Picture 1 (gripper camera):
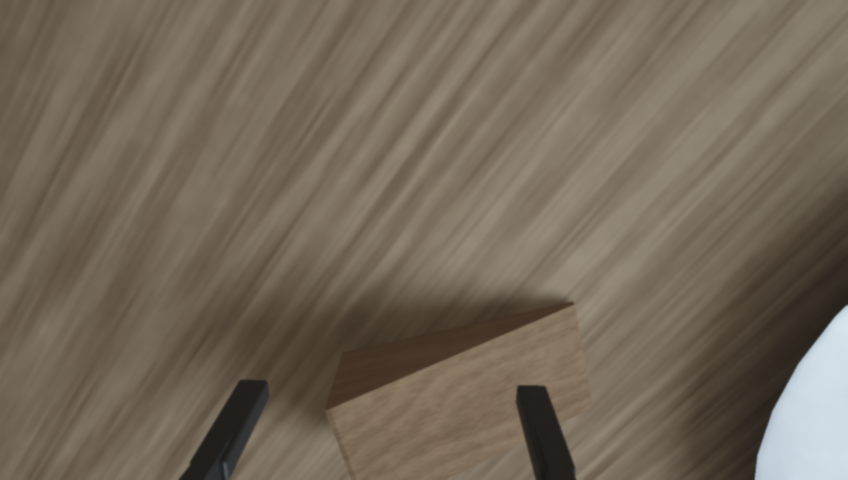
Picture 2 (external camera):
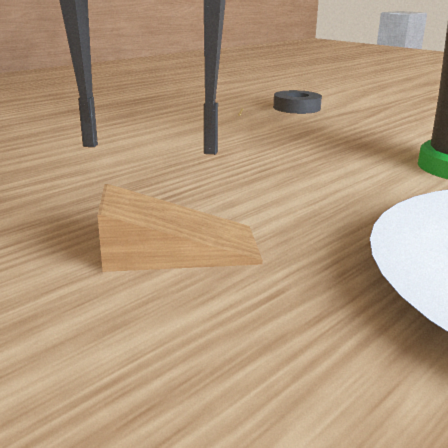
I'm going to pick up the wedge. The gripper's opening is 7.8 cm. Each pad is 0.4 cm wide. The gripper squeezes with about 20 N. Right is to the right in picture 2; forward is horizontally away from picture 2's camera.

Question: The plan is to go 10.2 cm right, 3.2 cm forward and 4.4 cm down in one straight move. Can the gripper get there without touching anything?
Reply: Yes
